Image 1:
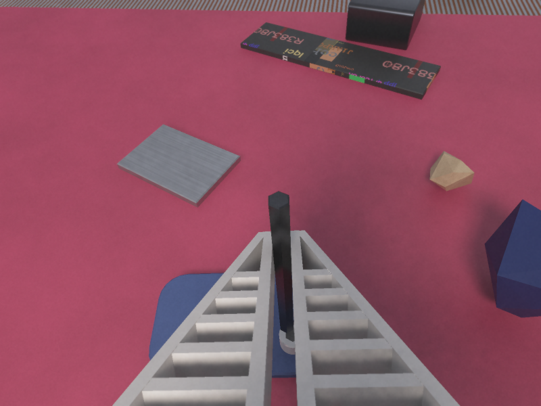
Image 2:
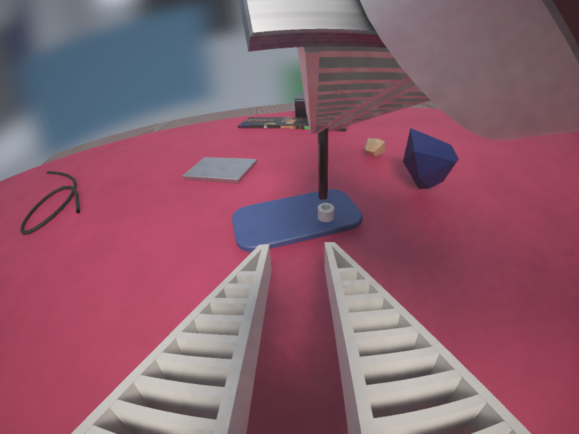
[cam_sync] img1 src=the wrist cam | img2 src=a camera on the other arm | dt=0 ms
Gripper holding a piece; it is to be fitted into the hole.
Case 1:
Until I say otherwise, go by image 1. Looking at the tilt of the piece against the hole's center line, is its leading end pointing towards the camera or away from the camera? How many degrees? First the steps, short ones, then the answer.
If it were straight, the piece would be seen about 22° from end-on
It's seen about 22° from end-on
Its upper end leans 22 - 22 = 0°
Answer: 0°

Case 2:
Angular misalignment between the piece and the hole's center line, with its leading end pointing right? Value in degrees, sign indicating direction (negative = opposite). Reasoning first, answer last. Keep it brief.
Leading end at (286, 326)
50 mm back along its center line: (282, 261)
If it were straight, that would be at (282, 260)
The difference has a component of 0.2 px right
At about 3.33 px/mm, that's 0.2 / 3.33 = 0.1 mm
Its upper end leans asin(0.1 / 50) = 0° that way
Answer: 0

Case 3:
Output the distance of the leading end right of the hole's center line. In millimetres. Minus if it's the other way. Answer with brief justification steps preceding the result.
Leading end at (286, 326), hole at (292, 334)
Gap along the axis ≈ 7.7 mm
Pushed straight in, it lands at (287, 333)
Its miss has a component of 5.1 px left
Scale that way ≈ 2.44 px/mm
Offset = 5.1 / 2.44 = 2.1 mm
Answer: -2.1
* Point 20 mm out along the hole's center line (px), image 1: (291, 313)
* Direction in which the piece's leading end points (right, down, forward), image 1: [0.06, 0.63, 0.77]
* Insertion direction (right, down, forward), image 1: [0.06, 0.64, 0.77]
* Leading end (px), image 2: (323, 198)
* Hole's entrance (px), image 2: (325, 207)
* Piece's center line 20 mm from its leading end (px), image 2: (323, 170)
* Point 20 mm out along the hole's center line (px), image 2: (326, 180)
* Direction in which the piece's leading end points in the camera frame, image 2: [0.06, 0.79, 0.61]
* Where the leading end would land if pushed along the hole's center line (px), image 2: (322, 207)

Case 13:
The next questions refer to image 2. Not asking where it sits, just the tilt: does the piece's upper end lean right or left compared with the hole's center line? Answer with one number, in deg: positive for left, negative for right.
0
